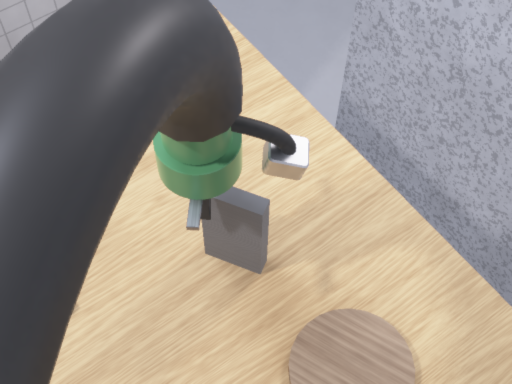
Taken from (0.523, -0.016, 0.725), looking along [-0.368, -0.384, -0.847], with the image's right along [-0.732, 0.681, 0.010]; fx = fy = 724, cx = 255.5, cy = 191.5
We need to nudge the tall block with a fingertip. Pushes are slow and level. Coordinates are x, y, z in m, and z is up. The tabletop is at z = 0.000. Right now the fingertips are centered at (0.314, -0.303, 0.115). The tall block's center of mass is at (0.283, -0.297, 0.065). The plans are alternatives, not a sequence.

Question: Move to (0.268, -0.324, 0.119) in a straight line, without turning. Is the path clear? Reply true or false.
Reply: false

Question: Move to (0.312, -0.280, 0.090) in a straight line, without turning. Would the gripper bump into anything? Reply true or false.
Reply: false

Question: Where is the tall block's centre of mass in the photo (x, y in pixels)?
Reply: (235, 228)

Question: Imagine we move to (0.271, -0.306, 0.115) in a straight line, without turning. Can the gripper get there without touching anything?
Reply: No
